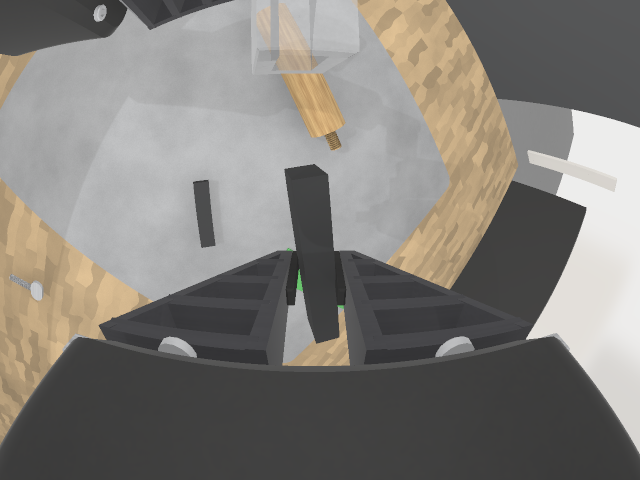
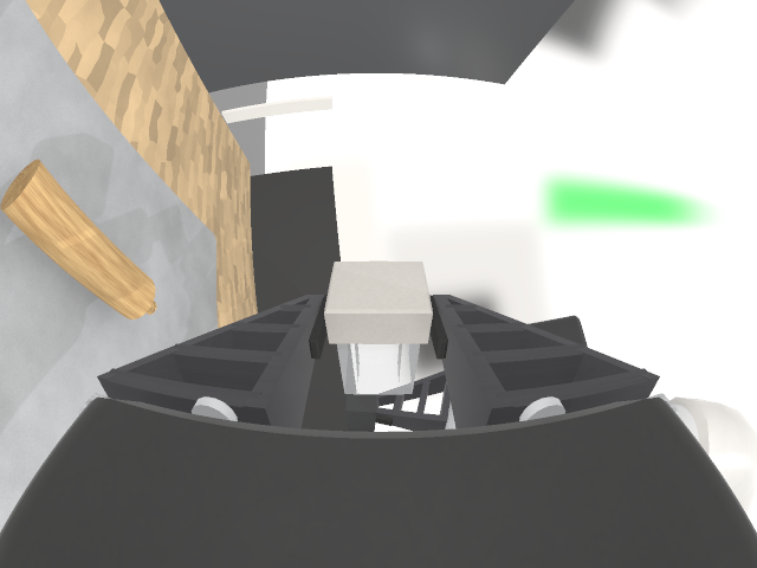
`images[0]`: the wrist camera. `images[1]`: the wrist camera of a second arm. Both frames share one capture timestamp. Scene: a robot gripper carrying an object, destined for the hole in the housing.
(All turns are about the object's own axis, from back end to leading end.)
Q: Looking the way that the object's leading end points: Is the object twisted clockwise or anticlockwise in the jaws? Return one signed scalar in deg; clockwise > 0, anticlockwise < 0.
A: 15
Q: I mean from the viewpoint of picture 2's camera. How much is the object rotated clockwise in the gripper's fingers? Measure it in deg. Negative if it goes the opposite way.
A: -15
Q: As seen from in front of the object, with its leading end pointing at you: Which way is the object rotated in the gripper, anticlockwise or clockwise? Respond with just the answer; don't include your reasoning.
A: Anticlockwise
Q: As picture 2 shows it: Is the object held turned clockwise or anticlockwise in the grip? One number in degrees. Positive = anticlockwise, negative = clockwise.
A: 15
